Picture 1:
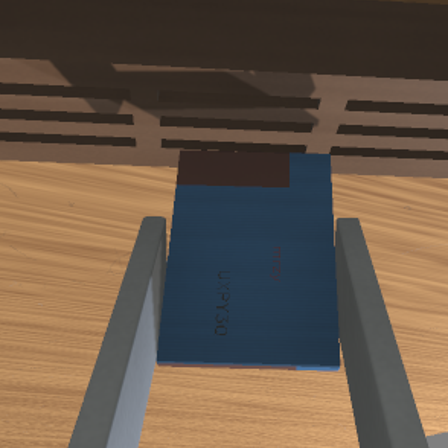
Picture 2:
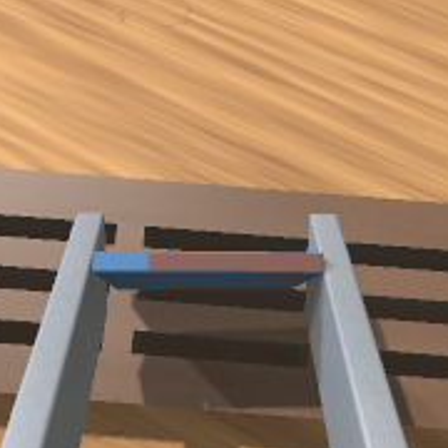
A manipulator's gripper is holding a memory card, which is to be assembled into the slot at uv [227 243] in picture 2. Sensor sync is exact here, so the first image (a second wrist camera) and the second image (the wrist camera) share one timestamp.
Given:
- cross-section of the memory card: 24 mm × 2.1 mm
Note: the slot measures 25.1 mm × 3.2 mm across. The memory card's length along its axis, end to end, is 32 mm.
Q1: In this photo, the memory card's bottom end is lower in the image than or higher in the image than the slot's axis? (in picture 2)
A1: lower

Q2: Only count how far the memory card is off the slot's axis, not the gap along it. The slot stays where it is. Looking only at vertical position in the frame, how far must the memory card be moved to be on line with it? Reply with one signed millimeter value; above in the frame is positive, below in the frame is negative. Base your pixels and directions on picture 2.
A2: +6.0 mm

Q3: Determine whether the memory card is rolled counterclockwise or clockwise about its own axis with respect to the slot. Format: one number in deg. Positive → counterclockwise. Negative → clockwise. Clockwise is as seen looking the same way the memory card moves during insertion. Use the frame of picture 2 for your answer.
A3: +4

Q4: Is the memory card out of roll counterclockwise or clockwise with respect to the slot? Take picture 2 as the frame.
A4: counterclockwise

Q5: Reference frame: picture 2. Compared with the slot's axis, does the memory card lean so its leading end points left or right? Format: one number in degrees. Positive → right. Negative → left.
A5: -1

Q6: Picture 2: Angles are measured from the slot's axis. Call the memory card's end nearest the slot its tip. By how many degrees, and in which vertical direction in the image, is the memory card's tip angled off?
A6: 2° up

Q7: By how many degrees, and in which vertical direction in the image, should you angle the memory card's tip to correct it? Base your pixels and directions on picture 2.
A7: 2° down
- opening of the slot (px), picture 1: (234, 146)
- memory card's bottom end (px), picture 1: (255, 154)
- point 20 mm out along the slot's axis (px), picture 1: (231, 260)
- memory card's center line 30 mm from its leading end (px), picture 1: (248, 351)
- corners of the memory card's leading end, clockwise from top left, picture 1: (180, 149), (330, 153), (329, 159), (181, 155)
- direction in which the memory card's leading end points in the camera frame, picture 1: [0.02, -0.78, 0.62]
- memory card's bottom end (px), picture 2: (202, 282)
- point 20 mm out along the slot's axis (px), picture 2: (231, 221)
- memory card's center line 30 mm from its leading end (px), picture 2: (208, 263)
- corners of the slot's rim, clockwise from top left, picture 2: (145, 225), (311, 239), (311, 261), (142, 247)
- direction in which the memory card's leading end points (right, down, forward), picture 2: [-0.04, 0.36, 0.93]
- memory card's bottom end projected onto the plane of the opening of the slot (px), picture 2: (203, 285)
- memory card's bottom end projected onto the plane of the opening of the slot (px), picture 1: (255, 128)
